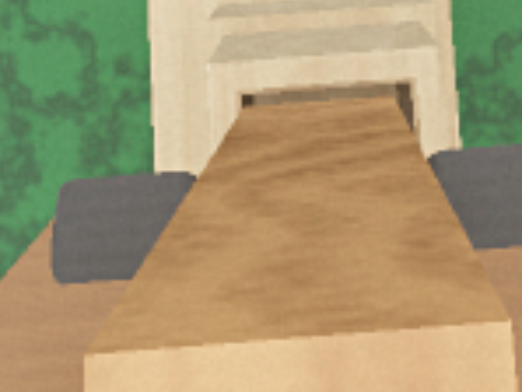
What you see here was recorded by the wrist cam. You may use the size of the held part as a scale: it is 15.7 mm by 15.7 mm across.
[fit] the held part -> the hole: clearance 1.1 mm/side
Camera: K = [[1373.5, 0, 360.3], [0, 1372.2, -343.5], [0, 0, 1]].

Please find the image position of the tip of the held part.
(323, 180)
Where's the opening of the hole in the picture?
(332, 178)
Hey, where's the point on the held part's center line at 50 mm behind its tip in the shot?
(320, 289)
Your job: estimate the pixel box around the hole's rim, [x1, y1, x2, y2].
[241, 82, 424, 276]
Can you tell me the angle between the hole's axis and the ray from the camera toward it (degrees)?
11.2°
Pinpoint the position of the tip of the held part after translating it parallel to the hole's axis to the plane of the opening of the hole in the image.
(323, 179)
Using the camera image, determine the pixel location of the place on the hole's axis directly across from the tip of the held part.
(332, 179)
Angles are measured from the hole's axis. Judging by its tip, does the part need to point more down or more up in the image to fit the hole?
up
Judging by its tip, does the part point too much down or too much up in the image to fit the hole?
down
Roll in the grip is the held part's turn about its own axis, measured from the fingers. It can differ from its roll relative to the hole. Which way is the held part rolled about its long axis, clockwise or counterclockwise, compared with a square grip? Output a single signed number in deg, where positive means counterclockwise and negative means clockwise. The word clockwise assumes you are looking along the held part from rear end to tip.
-0.1
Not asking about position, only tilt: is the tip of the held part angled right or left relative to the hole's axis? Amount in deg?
Right, 1.0°
